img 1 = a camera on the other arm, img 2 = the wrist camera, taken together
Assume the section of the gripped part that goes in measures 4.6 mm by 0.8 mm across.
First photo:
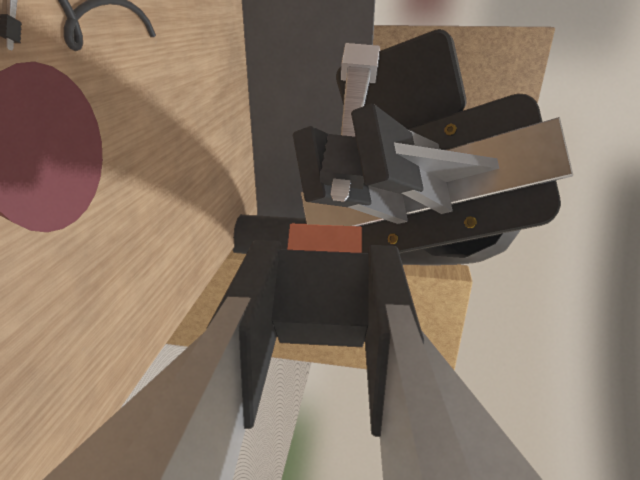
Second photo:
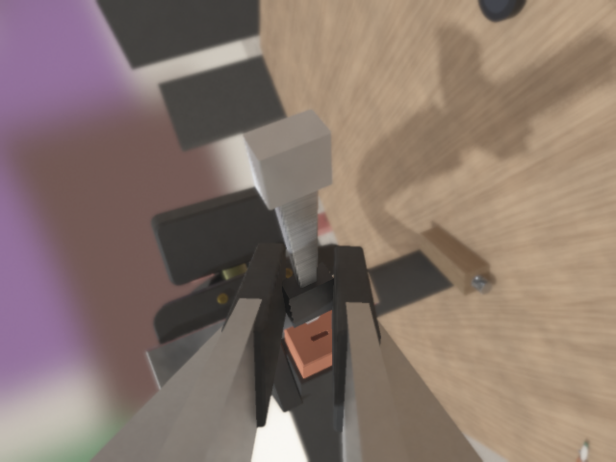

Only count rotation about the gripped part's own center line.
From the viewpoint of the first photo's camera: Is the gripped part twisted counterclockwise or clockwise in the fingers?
Clockwise

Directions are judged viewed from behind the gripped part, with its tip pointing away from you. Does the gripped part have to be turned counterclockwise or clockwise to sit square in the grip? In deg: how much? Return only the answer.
Clockwise, 29 degrees
